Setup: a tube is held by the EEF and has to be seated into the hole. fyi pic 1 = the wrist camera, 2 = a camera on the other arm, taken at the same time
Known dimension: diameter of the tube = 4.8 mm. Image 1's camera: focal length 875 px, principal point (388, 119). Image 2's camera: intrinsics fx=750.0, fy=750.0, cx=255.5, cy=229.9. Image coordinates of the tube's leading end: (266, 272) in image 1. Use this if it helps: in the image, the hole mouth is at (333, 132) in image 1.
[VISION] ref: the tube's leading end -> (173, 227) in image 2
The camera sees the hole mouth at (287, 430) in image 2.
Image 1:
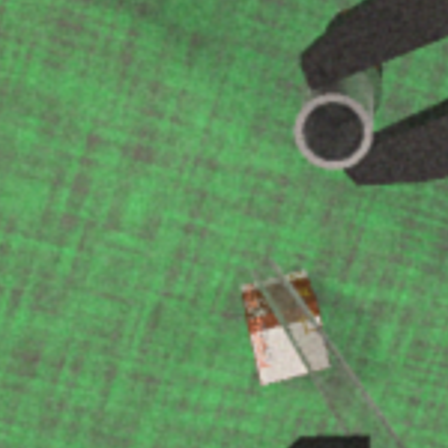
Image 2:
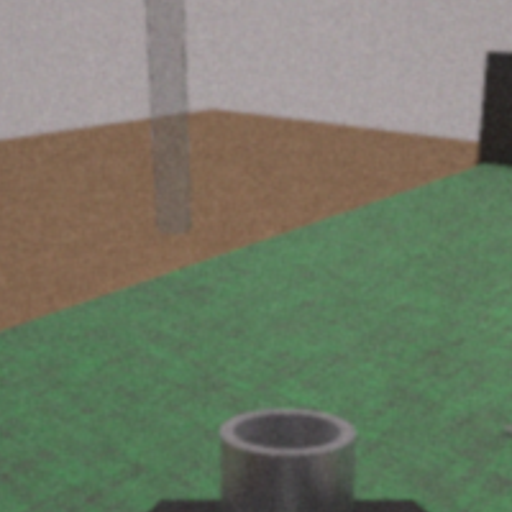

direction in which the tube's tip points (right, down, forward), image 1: [-0.31, -0.11, 0.95]
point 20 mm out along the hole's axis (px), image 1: (327, 161)
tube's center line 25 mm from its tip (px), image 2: (166, 42)
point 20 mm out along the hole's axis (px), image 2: (287, 257)

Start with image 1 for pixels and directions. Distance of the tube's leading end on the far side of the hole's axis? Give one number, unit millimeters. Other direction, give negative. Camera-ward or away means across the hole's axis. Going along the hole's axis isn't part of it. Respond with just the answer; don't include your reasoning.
22.6

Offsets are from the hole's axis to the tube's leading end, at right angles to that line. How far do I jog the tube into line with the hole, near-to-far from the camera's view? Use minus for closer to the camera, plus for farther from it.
-22.6 mm

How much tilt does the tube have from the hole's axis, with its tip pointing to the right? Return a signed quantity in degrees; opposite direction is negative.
-15

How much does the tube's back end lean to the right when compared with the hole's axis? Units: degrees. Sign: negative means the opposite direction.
15
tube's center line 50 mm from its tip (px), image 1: (335, 380)
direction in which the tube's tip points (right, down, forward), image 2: [-0.01, 0.92, 0.39]
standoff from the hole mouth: 22.2 mm
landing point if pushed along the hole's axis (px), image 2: (175, 387)
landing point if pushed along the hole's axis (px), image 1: (280, 227)

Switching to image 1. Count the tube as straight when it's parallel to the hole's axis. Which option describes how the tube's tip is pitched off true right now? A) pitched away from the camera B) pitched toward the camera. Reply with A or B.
A
